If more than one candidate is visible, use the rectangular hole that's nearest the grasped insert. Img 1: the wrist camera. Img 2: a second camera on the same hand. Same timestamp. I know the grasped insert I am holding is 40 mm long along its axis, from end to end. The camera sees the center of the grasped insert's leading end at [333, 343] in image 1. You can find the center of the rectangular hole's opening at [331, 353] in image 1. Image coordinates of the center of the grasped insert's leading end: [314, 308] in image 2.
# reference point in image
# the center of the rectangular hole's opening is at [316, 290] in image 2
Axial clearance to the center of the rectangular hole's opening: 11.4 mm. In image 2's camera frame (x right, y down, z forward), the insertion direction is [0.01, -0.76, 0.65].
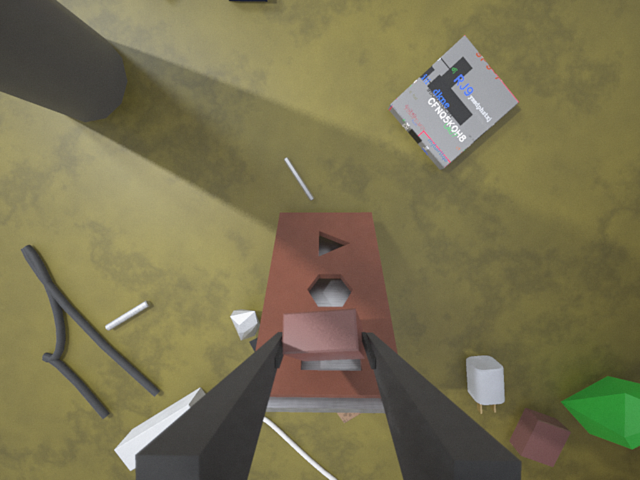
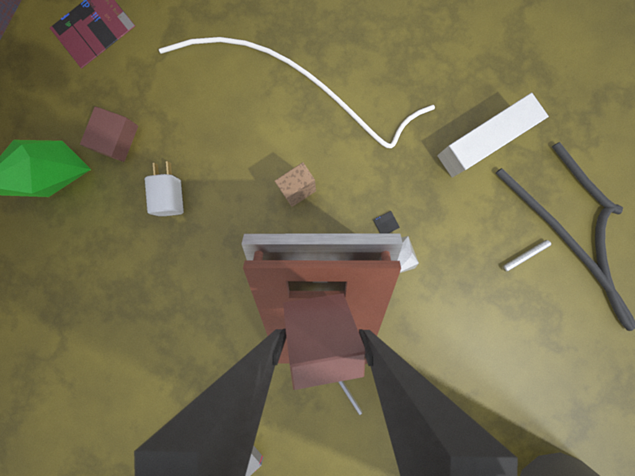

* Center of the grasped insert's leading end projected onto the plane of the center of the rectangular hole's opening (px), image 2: [314, 290]
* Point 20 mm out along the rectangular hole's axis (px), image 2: [316, 322]
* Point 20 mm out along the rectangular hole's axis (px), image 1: [331, 337]

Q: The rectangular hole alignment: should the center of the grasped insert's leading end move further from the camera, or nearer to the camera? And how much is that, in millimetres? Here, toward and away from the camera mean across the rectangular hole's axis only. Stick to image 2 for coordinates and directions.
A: Nearer, 1 mm

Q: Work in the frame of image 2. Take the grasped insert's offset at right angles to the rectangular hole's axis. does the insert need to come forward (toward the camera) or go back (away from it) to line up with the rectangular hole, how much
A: forward, 1 mm
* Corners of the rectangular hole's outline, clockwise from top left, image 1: [302, 338], [359, 338], [362, 370], [300, 369]
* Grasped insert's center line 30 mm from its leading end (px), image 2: [324, 353]

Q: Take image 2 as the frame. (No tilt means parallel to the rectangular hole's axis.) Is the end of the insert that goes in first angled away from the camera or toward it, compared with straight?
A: away

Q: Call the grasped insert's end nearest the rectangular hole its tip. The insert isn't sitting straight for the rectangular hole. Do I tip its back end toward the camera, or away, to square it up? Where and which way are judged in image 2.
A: Away
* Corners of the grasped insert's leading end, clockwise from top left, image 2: [284, 302], [341, 293], [341, 314], [287, 323]

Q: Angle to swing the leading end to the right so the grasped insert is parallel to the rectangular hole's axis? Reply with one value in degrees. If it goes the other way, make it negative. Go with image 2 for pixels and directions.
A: +10.4
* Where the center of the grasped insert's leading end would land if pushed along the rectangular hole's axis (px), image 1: [333, 352]
